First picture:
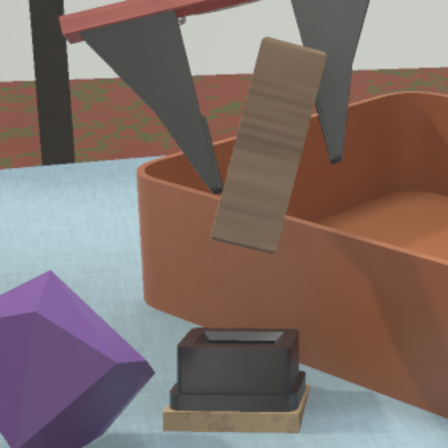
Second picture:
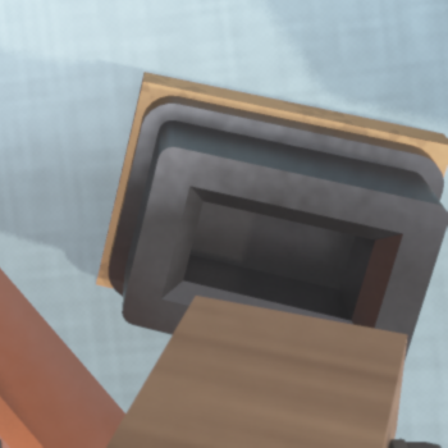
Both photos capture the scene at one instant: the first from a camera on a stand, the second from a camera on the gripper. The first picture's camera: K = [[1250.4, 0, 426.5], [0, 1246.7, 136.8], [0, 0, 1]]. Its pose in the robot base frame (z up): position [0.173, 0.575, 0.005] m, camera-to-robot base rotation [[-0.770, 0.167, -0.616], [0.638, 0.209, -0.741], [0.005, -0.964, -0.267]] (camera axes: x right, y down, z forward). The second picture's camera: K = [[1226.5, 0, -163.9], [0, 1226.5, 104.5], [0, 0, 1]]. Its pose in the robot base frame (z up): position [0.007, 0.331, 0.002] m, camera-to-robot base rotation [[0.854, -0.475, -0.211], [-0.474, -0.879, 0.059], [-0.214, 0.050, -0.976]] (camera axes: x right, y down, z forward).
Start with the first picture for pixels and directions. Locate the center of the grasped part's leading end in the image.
(242, 245)

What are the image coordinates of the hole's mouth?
(239, 337)

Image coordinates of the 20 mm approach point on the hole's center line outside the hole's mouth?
(239, 265)

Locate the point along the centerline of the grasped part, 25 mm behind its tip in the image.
(265, 156)

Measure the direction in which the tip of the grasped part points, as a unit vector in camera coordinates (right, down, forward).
[-0.25, 0.97, -0.03]

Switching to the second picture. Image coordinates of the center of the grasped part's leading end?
(295, 355)

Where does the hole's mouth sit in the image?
(278, 267)

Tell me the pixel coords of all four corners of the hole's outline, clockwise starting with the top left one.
(204, 206), (378, 246), (354, 328), (183, 287)

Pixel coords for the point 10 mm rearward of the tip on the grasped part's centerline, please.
(274, 409)

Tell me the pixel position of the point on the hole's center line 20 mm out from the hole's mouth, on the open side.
(298, 342)

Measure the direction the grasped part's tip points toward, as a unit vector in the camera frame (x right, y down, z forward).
[0.48, -0.28, 0.83]

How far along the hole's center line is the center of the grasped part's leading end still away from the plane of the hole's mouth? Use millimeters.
25.6 mm

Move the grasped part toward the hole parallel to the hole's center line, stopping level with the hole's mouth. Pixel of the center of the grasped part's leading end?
(270, 257)

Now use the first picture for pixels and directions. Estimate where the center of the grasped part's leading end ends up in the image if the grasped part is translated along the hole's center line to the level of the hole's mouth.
(242, 338)

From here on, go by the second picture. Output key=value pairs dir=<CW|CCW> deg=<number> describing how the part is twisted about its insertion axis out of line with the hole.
dir=CCW deg=10

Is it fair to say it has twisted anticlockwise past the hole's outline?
Yes

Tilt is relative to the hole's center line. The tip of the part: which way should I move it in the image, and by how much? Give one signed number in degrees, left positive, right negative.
15°

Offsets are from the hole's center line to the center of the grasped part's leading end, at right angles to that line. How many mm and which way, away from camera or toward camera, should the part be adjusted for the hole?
1.3 mm away from the camera.

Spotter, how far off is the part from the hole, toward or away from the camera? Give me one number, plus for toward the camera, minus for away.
+1.3 mm

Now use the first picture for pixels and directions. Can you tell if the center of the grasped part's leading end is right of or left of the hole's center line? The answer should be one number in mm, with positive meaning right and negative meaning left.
0.9
